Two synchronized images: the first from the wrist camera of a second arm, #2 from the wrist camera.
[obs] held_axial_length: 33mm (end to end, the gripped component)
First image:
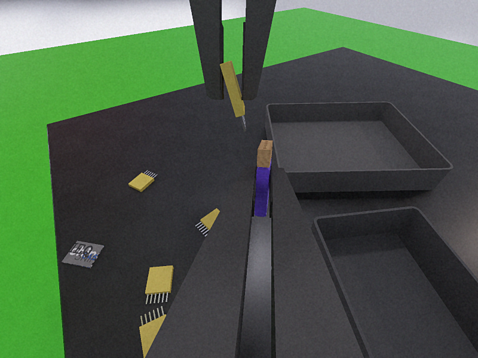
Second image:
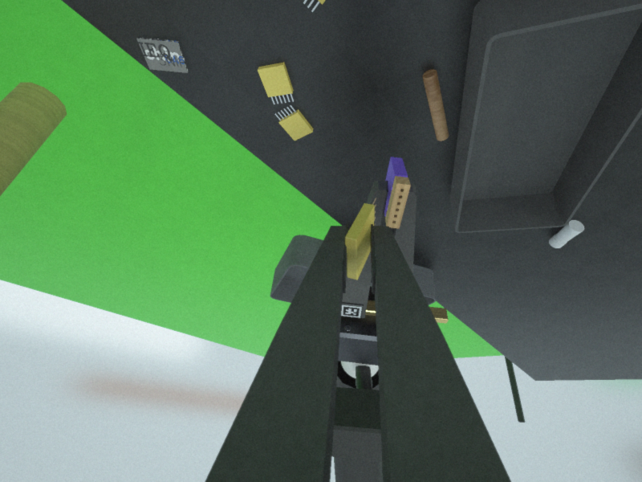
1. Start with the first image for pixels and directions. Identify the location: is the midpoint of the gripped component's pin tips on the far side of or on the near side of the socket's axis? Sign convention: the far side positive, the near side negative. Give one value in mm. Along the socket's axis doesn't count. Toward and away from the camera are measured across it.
+0.7
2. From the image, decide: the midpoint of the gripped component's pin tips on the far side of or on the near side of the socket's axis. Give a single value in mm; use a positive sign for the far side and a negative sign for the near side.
+0.7
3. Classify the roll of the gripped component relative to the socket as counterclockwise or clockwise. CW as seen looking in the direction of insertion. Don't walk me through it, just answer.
counterclockwise
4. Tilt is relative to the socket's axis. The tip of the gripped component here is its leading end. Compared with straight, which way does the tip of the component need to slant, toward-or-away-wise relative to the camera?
Toward the camera
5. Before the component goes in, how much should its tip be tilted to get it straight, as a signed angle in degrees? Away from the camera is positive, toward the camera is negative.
-8°
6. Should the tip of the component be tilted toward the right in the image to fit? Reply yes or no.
no
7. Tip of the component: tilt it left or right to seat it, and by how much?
Left by 17°
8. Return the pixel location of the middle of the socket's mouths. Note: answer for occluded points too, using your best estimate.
[265, 144]
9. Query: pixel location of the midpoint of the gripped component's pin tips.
[245, 126]
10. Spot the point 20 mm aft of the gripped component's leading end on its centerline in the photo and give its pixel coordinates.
[234, 88]
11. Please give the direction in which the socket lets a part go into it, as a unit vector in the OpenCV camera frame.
[-0.02, 0.93, 0.35]
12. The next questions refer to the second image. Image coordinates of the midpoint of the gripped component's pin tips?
[374, 213]
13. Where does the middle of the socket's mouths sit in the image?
[397, 206]
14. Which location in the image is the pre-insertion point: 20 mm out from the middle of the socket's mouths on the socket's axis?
[402, 228]
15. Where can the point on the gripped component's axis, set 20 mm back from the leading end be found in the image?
[361, 240]
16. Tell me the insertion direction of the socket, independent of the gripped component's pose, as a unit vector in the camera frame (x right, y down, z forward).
[0.11, -0.55, 0.83]
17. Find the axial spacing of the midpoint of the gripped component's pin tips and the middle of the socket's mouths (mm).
9.3 mm
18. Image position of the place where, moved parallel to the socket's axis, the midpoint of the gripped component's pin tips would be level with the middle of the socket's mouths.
[373, 204]
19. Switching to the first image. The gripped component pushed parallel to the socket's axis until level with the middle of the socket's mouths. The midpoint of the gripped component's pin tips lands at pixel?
[244, 143]
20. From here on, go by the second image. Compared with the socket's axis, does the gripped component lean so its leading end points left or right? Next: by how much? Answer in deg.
right, 19 degrees
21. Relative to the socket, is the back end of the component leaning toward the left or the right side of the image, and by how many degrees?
Toward the left side, 19 degrees
